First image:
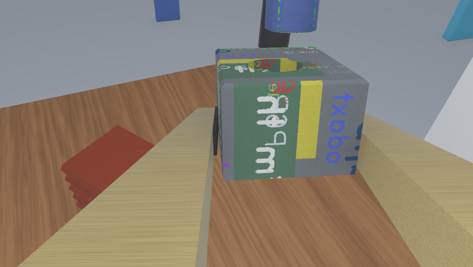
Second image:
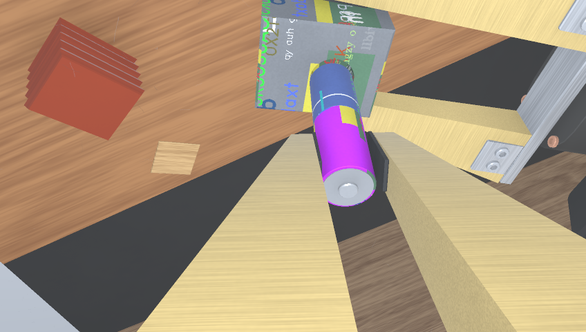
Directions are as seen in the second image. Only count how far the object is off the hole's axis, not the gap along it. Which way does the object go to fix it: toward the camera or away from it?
Away from the camera, 4.8 mm.
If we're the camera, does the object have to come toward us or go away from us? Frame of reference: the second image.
away from us
